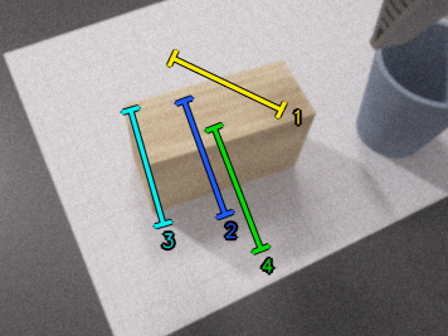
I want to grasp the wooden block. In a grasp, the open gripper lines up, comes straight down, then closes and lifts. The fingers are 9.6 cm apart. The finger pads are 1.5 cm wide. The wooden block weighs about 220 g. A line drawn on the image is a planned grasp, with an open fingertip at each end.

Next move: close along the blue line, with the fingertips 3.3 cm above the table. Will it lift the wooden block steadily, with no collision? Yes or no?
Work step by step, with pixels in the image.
Open fingertips: (184, 100) and (225, 214)
Way in: clear.
The fingers overlap it by 3.4 cm from their tips.
Width at the pads: 4.9 cm
Once gripped, the pads press on it about 5° from head-on.
Weight: about 220 g
Center of mass: (216, 138), 1.3 cm horizontally from the middle of where it's gripped
The pads can hold that.
Answer: Yes
